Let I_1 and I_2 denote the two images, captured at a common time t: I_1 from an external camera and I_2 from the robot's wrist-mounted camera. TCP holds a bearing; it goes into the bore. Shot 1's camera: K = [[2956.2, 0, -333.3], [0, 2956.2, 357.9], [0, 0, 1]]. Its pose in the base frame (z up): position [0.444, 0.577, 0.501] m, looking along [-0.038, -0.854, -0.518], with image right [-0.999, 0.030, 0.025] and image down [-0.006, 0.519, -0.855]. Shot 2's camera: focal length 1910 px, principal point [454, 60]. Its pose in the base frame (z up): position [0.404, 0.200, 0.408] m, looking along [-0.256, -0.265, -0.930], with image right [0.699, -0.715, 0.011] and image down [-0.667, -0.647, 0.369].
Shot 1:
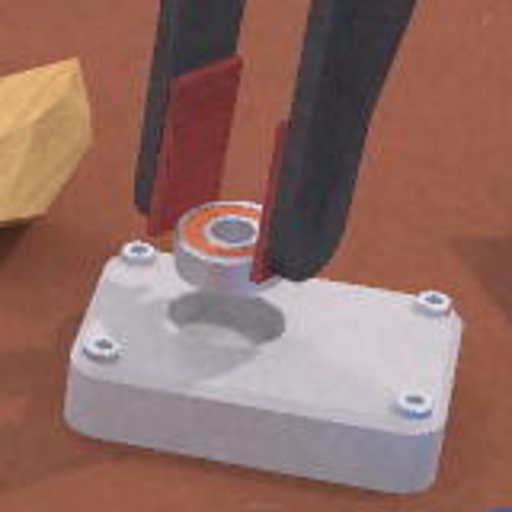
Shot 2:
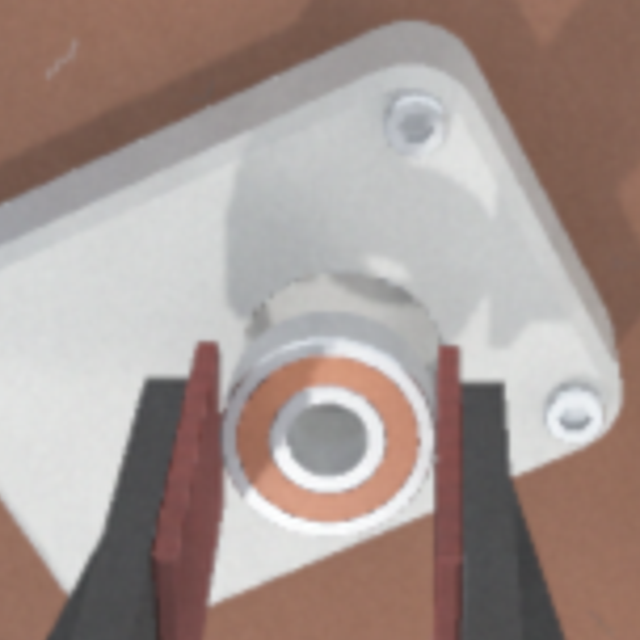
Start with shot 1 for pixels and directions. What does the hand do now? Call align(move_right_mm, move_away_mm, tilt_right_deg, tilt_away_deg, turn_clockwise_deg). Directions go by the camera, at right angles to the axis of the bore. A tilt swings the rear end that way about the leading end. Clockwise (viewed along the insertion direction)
align(0.6, 2.0, 4, 5, 0)
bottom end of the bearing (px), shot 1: [231, 263]
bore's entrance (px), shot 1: [227, 316]
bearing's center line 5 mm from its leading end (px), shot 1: [232, 239]
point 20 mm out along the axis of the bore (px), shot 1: [241, 214]
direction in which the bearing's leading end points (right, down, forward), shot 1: [0.07, 0.81, 0.58]
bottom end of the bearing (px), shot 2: [330, 408]
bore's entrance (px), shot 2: [342, 363]
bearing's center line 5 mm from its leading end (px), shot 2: [328, 432]
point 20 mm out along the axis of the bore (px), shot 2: [332, 478]
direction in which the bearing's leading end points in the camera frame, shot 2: [-0.03, -0.26, 0.97]
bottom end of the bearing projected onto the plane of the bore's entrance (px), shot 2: [336, 345]
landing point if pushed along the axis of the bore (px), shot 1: [223, 321]
